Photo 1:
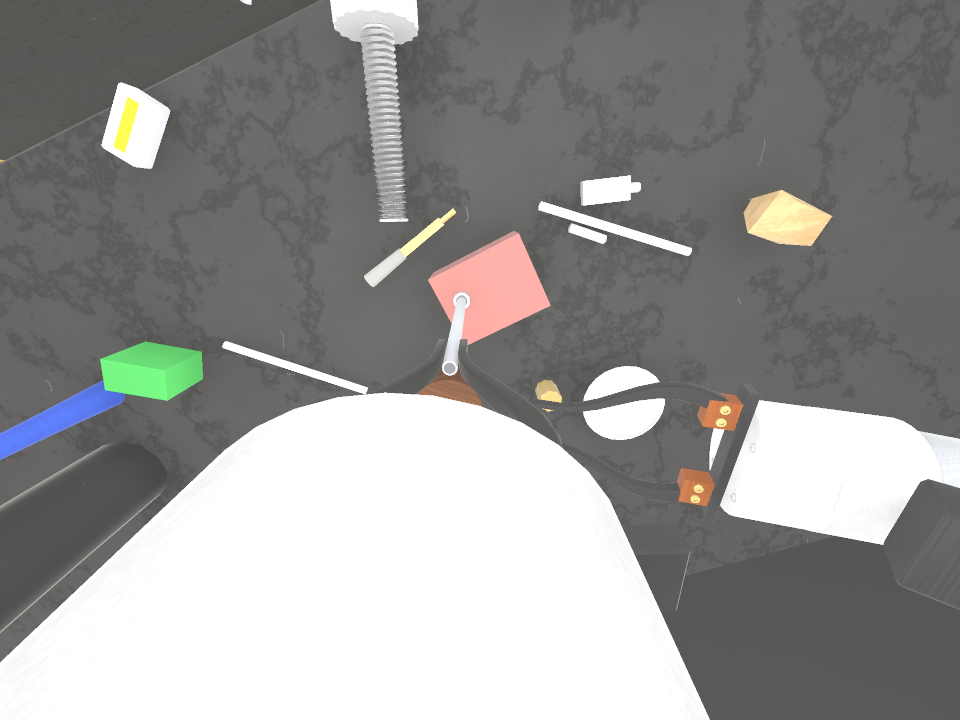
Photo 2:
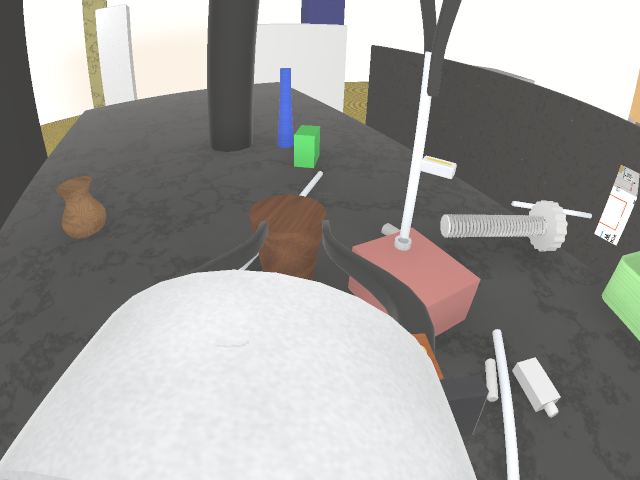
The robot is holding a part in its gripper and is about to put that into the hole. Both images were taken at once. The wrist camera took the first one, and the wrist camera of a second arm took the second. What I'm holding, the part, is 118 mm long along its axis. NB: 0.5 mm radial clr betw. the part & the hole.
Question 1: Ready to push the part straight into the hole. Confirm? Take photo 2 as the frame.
Yes. It's lined up and straight, so push it straight in.
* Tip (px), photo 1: (461, 302)
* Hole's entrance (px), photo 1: (461, 301)
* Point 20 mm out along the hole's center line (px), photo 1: (460, 307)
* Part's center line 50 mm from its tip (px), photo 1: (458, 321)
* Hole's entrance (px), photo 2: (403, 239)
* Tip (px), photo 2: (404, 235)
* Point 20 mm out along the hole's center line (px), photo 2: (408, 213)
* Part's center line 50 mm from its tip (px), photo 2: (416, 166)
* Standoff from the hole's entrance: 3.2 mm
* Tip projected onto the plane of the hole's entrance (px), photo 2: (403, 239)
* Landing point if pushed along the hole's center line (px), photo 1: (461, 301)
